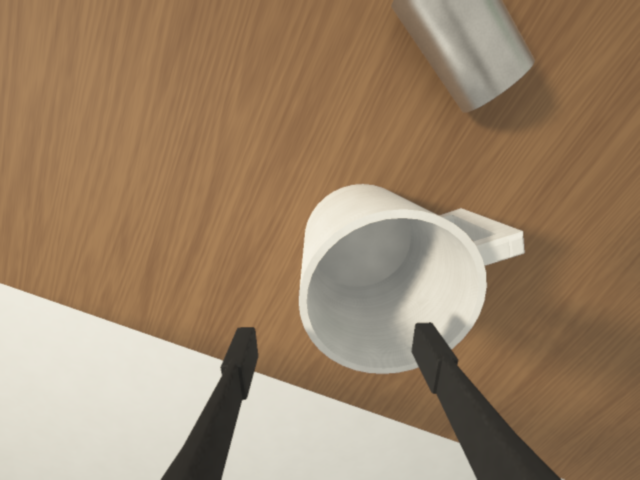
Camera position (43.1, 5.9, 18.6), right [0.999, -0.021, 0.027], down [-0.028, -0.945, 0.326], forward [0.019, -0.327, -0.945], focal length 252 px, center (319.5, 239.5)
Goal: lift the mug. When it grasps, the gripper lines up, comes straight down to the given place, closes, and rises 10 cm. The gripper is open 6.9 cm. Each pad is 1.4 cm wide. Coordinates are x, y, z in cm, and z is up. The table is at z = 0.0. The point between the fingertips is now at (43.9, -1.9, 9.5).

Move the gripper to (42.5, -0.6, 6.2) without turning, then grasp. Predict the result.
It's held firmly, and lifts cleanly.

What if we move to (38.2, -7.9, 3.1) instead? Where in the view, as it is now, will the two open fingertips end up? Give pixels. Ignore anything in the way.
(207, 349) and (299, 346)

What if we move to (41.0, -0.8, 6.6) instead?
(211, 288) and (340, 285)

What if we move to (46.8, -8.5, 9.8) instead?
(324, 447) and (456, 442)

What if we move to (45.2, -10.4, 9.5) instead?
(296, 466) and (420, 461)
